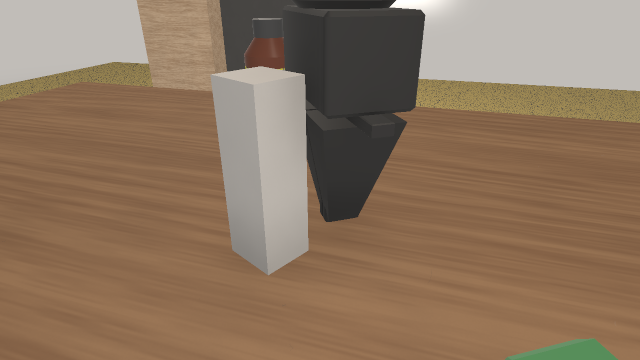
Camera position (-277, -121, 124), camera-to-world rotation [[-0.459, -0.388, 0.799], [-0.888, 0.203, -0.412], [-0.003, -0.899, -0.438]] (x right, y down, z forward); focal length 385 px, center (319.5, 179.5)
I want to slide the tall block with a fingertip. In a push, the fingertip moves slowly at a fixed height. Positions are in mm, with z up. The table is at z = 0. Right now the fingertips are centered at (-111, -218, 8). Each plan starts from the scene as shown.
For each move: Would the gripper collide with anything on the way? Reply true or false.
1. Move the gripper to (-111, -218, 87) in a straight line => false
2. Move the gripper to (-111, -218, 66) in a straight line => false
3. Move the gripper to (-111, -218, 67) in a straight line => false
